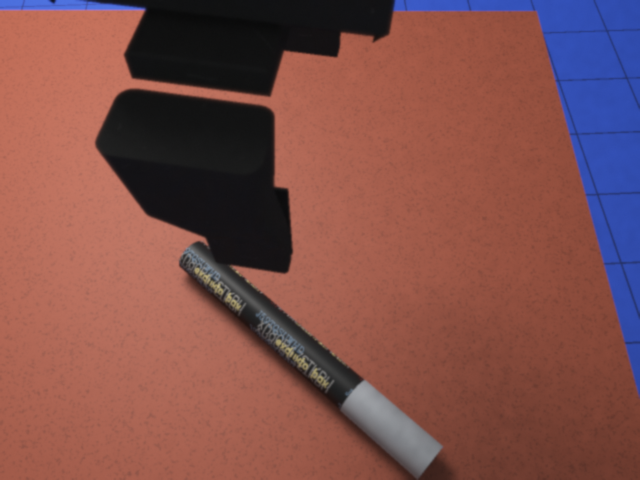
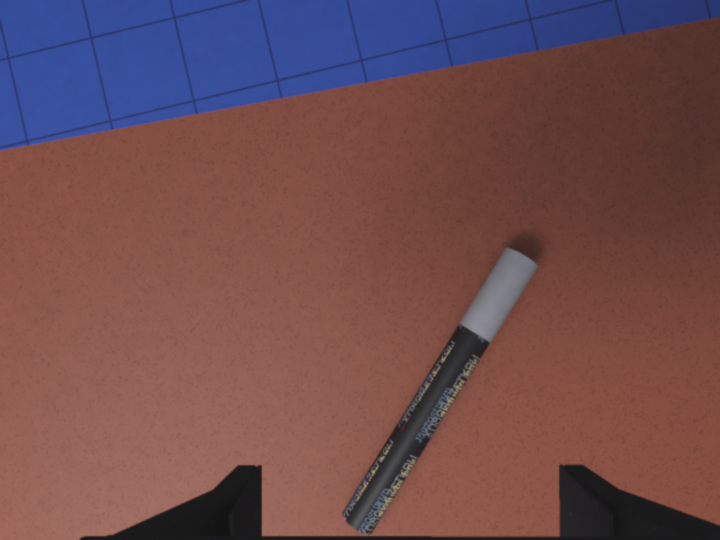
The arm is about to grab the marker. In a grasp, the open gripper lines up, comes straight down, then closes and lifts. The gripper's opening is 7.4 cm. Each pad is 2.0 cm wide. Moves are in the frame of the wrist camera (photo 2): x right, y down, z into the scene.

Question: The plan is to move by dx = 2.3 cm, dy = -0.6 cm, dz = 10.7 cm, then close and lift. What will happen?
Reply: It slips out of the fingers as they lift.

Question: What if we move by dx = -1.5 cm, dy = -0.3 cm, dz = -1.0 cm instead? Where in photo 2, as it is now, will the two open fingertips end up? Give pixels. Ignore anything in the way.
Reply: (191, 508) and (510, 508)
